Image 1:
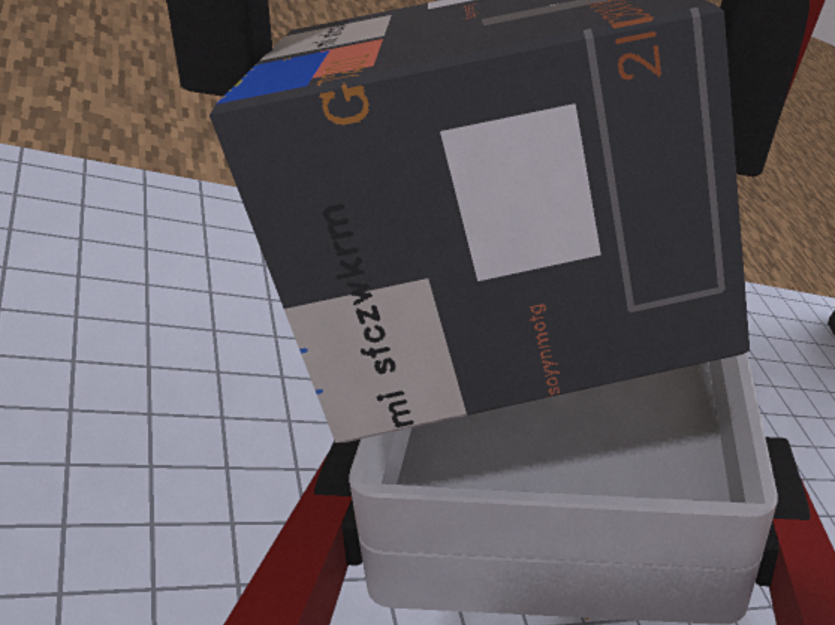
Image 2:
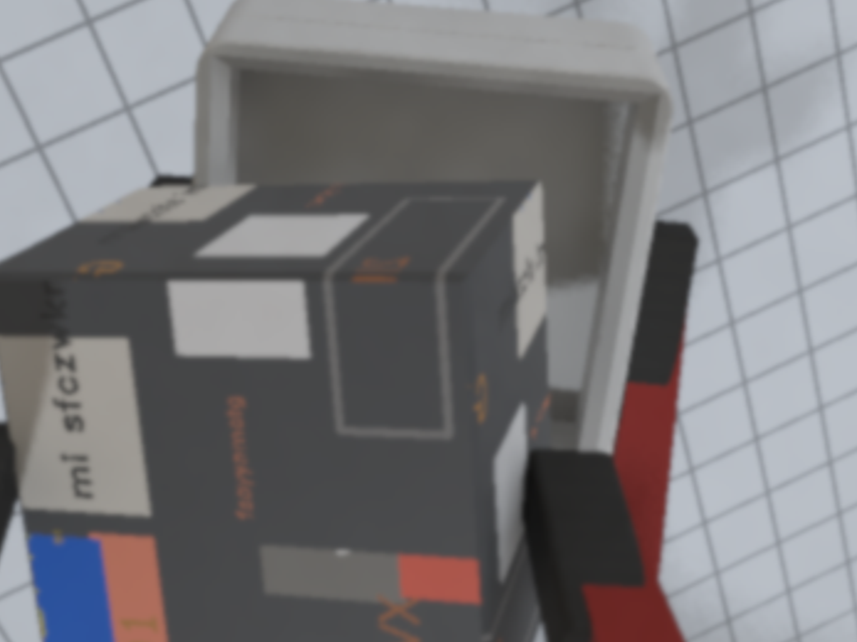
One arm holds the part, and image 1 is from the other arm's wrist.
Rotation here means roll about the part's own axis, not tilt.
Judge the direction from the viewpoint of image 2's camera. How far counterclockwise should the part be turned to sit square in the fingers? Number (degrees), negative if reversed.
-9

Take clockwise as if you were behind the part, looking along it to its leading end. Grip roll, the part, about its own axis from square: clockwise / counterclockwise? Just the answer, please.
counterclockwise

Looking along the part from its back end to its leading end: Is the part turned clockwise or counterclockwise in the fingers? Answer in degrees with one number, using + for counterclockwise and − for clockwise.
9

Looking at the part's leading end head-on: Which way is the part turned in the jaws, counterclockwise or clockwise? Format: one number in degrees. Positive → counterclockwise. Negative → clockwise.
-9
